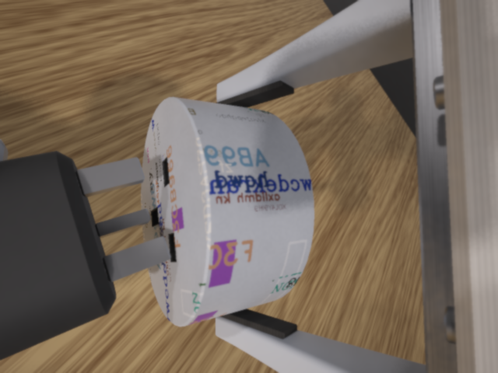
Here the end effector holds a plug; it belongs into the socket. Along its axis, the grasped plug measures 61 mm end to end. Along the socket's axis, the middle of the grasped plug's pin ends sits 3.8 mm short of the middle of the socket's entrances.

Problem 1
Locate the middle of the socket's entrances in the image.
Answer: (160, 213)
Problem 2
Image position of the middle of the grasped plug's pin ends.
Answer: (150, 212)
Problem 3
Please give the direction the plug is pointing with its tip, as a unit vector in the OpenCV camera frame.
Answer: [0.85, -0.27, 0.45]
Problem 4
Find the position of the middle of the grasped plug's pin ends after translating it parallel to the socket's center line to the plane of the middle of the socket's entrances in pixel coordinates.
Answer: (163, 211)
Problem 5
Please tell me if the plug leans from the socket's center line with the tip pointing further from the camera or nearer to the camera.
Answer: Nearer
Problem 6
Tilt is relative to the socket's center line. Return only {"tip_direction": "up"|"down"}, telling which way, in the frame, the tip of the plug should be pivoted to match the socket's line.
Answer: {"tip_direction": "down"}
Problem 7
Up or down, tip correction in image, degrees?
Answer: Down 14.0°
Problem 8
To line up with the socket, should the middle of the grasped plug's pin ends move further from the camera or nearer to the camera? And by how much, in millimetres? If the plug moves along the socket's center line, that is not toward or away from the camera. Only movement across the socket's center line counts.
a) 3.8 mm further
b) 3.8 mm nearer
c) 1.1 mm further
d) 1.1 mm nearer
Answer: a
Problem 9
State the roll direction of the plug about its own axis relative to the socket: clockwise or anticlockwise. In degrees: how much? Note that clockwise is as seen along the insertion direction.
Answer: 0.0°
